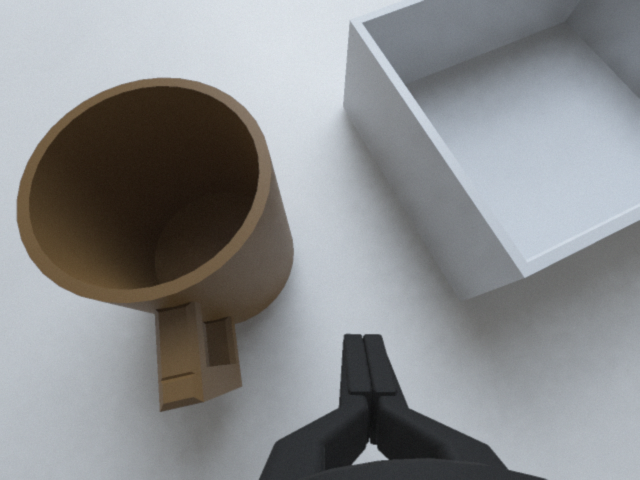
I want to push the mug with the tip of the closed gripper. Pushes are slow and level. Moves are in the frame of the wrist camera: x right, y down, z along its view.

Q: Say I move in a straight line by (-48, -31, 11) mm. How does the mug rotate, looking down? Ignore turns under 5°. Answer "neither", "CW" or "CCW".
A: neither

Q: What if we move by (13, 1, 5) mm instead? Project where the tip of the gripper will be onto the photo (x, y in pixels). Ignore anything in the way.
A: (402, 355)

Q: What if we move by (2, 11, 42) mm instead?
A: (354, 348)
